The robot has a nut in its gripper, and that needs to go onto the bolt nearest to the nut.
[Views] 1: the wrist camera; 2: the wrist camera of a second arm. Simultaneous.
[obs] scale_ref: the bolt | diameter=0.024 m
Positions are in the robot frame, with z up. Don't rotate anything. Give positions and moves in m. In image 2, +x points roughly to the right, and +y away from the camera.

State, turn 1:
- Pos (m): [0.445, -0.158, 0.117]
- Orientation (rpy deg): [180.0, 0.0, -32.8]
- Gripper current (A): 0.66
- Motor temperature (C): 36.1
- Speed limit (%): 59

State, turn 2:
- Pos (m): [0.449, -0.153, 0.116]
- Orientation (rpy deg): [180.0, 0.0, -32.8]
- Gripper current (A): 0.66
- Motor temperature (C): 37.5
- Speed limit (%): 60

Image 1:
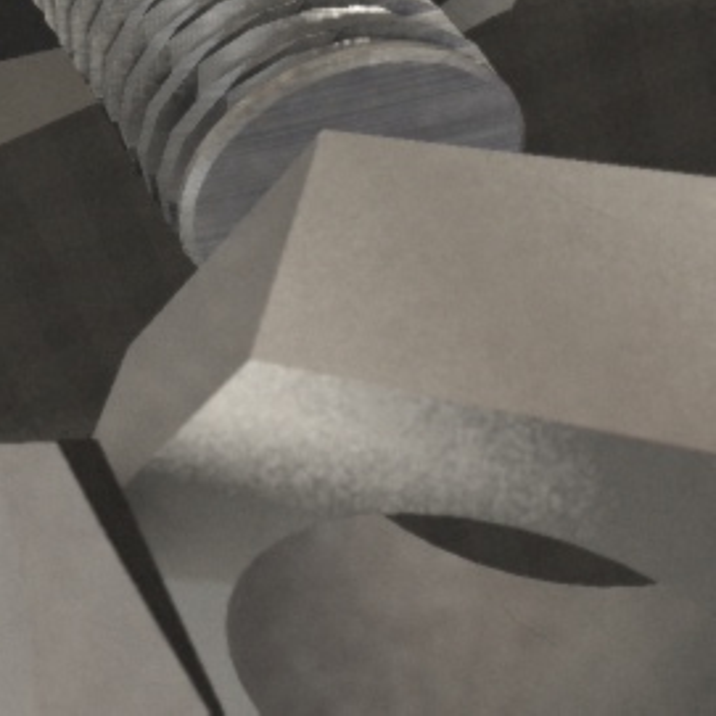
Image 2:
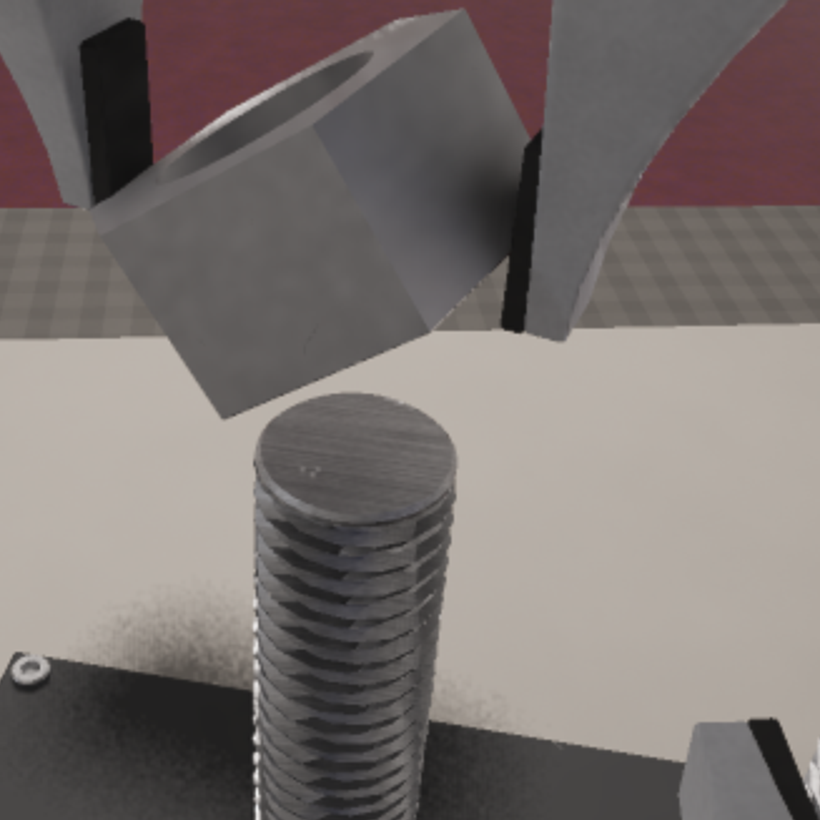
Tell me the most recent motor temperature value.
37.5 C

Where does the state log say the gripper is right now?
[0.449, -0.153, 0.116]

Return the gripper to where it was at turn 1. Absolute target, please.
[0.445, -0.158, 0.117]
